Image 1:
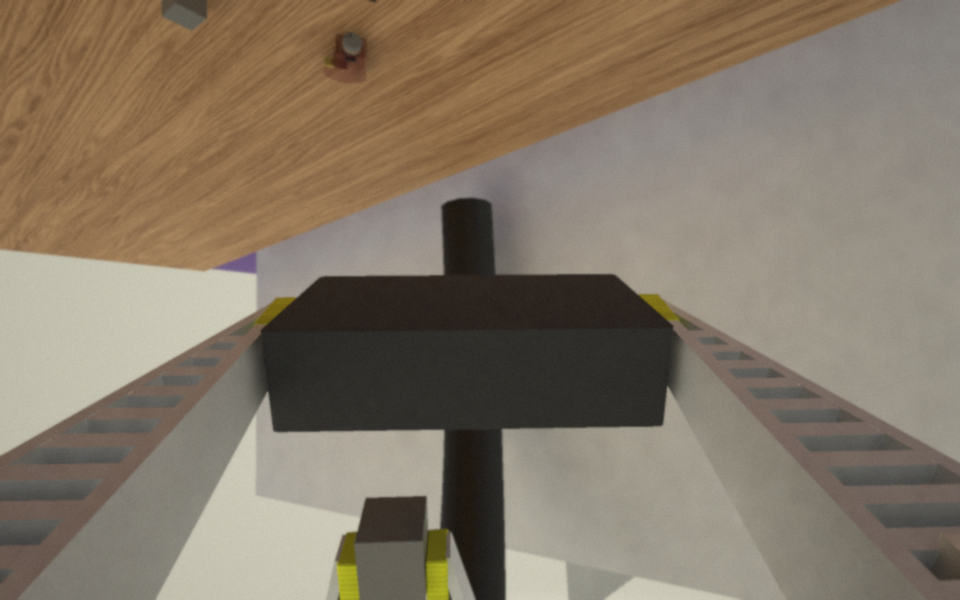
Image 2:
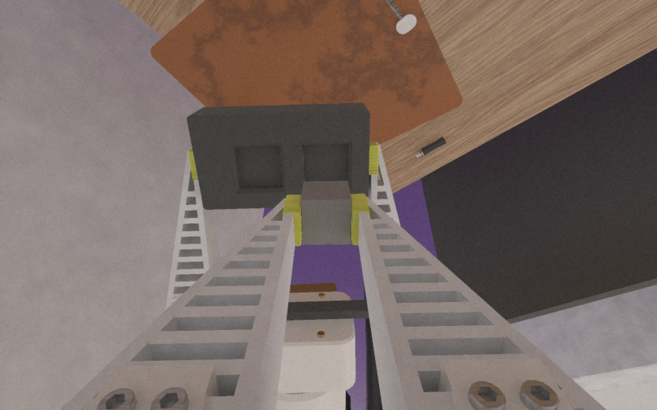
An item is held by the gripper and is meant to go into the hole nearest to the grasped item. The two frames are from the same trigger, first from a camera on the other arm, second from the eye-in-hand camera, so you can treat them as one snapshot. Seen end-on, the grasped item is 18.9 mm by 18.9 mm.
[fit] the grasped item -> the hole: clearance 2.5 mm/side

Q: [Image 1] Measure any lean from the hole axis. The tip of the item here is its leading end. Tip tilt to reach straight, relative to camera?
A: 3° away from the camera.
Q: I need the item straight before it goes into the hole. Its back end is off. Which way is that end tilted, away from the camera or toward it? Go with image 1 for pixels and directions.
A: Away from the camera.
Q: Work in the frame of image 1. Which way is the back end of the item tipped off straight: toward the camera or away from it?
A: The back end is tipped away from the camera.
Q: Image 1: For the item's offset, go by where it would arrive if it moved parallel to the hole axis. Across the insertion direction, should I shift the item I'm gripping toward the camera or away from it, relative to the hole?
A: I should shift it away from the camera.
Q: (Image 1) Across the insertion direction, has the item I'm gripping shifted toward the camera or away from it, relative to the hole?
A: It has shifted toward the camera.
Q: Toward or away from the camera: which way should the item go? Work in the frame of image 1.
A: Away from the camera
